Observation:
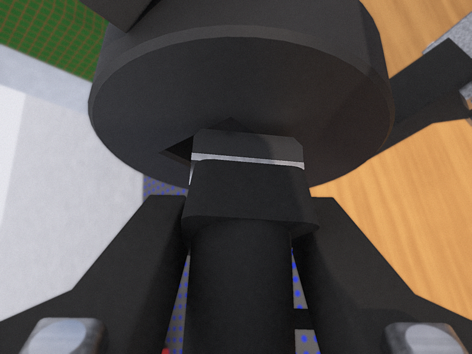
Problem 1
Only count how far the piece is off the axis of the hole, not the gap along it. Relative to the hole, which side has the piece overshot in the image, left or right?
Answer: Right
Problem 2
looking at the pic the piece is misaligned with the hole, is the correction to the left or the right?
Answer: to the left
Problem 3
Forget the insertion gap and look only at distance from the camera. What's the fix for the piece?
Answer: Move it away from the camera.
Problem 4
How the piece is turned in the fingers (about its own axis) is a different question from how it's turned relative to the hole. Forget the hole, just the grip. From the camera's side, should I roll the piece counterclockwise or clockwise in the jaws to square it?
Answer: counterclockwise
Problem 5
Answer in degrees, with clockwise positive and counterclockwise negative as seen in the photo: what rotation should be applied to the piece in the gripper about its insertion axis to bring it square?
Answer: -7°
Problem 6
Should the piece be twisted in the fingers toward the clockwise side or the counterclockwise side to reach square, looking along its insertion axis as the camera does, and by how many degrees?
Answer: the counterclockwise side, 7 degrees
